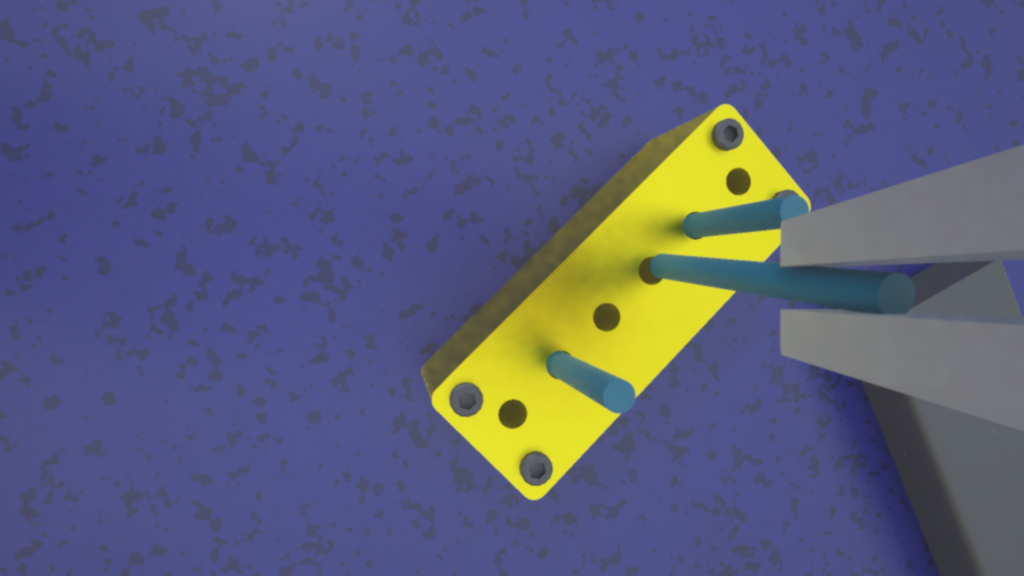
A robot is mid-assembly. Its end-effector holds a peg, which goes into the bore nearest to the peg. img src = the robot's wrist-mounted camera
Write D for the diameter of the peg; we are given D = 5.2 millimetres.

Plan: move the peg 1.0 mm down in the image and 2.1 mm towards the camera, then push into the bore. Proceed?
No. Swing the peg's back end 3.7 degrees up in the image, pivoting on its tip. Then make that move, and guide it straight in.
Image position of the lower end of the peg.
(661, 266)
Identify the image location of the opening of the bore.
(651, 270)
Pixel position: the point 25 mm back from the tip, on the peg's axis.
(729, 274)
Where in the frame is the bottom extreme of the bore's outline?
(651, 285)
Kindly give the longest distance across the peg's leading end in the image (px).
25
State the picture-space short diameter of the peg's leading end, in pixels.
23
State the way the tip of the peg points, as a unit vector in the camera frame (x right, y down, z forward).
[-0.22, -0.09, 0.97]
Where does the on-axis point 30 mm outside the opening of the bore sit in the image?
(731, 270)
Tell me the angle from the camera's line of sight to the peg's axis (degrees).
26.5
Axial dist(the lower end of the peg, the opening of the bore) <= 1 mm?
yes
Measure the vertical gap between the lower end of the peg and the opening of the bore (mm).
0.3
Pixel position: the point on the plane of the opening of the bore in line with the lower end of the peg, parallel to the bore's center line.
(661, 266)
